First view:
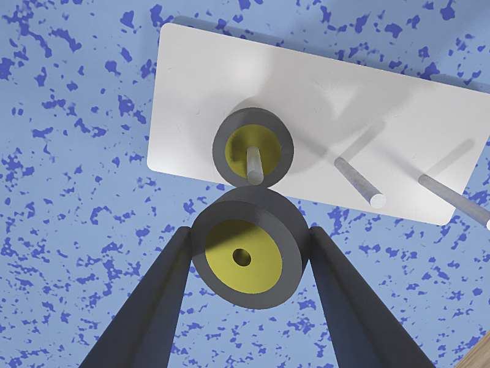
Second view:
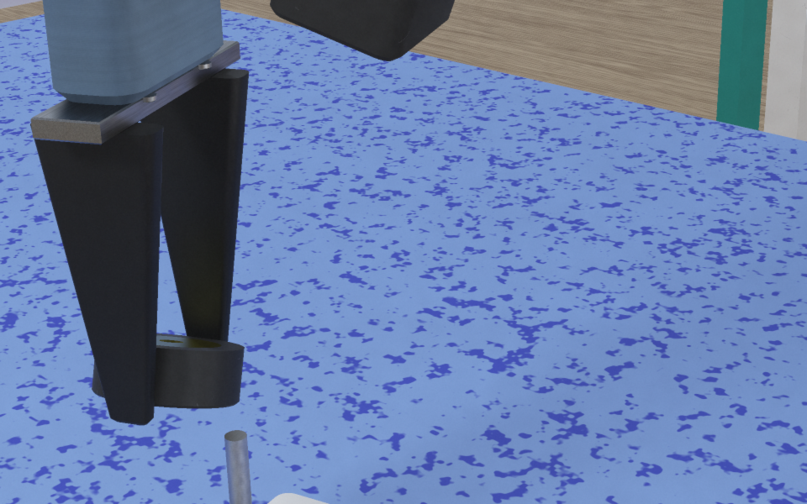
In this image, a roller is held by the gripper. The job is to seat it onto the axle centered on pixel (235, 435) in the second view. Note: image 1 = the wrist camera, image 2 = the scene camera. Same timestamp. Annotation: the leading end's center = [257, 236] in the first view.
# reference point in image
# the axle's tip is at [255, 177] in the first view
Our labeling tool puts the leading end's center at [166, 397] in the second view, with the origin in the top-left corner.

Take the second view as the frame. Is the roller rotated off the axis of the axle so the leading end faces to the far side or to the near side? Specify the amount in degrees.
near side, 20°

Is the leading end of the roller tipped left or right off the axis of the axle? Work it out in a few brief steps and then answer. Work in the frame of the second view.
Leading end at [166, 397]
10 mm back along its center line: [169, 364]
If it were straight, that would be at [163, 367]
The difference has a component of 6.0 px right
At about 3.35 px/mm, that's 6.0 / 3.35 = 1.8 mm
Its back end leans asin(1.8 / 10) = 10° that way, so its leading end points left
So: left

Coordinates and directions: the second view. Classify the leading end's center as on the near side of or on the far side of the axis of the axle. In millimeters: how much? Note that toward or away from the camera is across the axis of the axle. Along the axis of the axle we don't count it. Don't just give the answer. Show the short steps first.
The second view: leading end at [166, 397], axle at [235, 435]
The first view: leading end at [257, 236], axle at [255, 177]
Let g be the gap along the axis, d the offset away from the second view's camera, and s the offset to the right in the second view
s ≈ -19.8 mm
In the second view it looks 13.5 mm out along the axis: 0.87 g + 0.48 d + 0.01 s = 13.5
In the first view it looks -1.4 mm across the axis (right is positive): -0.93 d - 0.37 s = -1.4
Solving: g = 10.6 mm, d = 9.4 mm
So: far side, 9.4 mm

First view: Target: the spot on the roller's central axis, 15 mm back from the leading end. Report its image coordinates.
[243, 254]

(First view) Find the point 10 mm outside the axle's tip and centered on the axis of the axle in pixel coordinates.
[256, 185]

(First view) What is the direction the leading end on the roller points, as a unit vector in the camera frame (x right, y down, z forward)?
[0.37, -0.31, 0.87]

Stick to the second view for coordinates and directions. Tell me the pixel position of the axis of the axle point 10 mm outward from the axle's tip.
[233, 406]

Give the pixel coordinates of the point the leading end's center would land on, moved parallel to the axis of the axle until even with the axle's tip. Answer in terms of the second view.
[168, 427]

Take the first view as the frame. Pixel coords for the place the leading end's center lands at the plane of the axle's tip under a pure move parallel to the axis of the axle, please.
[256, 224]

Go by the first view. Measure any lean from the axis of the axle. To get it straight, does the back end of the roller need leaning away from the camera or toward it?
Away from the camera

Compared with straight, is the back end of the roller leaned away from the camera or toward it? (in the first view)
Toward the camera
